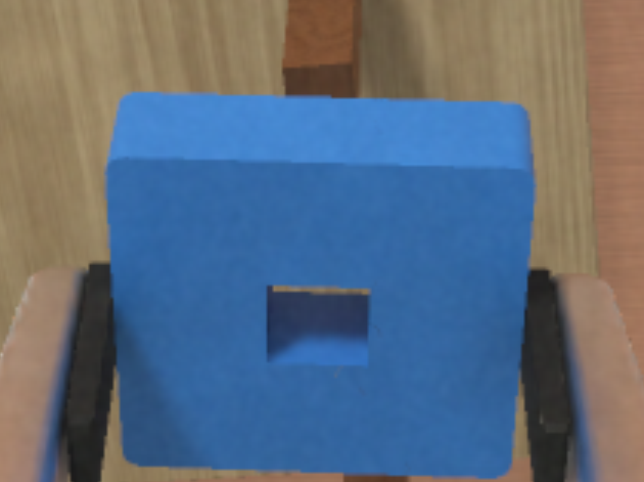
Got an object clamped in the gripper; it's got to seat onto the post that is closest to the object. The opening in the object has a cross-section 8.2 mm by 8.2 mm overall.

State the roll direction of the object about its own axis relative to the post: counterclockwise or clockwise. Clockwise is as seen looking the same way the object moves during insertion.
clockwise
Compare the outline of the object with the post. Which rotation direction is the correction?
Counterclockwise
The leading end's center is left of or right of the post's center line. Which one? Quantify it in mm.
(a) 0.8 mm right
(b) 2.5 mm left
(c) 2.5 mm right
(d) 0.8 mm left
a
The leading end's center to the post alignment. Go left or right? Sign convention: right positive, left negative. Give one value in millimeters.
-0.8
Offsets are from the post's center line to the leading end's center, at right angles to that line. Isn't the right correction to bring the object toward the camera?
Yes
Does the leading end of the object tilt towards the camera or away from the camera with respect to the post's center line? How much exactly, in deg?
6° towards
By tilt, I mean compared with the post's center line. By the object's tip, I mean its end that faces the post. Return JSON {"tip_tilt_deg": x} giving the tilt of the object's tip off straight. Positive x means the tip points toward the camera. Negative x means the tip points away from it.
{"tip_tilt_deg": 6}
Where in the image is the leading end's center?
x=321, y=255
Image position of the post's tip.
x=320, y=95
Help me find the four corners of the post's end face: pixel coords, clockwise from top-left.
x=281, y=68, x=351, y=62, x=358, y=122, x=290, y=128
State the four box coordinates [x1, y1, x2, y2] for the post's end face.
[281, 62, 358, 128]
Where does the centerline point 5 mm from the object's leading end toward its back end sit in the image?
x=319, y=294
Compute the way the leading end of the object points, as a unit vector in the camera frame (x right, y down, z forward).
[0.05, -0.56, 0.83]
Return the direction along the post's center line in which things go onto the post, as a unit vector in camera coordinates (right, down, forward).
[0.05, -0.47, 0.88]
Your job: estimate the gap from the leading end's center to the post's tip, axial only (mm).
19.5
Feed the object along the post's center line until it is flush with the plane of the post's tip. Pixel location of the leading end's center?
x=327, y=136
